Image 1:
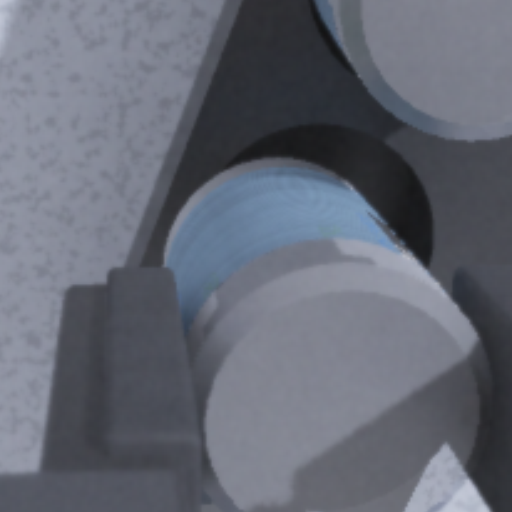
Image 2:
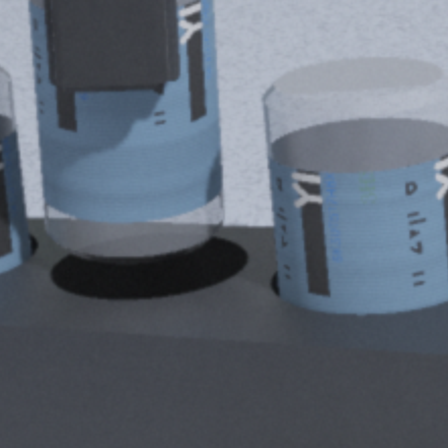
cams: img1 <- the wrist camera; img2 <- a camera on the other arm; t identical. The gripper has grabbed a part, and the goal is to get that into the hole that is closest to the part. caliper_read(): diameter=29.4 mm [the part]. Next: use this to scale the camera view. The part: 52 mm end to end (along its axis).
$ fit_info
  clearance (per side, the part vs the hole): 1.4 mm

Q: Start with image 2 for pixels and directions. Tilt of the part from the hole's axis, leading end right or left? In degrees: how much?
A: Left, 2°
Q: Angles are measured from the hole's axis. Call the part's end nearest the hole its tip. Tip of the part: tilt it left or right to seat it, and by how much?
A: Right by 2°
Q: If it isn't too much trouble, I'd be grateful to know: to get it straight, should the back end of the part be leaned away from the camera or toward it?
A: Away
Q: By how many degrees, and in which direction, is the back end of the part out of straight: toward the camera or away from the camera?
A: 5°, toward the camera
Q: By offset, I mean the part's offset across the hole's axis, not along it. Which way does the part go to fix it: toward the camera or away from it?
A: Toward the camera, 6 mm.
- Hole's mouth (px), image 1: (315, 241)
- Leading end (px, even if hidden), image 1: (272, 264)
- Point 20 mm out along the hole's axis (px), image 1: (327, 292)
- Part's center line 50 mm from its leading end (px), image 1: (339, 415)
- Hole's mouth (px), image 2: (148, 265)
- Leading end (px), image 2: (135, 231)
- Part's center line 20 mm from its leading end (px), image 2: (128, 116)
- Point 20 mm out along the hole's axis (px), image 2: (136, 144)
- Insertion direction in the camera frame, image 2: [0.11, 0.98, 0.16]
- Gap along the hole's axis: 4 mm
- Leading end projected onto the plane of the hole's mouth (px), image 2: (137, 254)
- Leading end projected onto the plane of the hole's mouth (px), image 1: (271, 255)
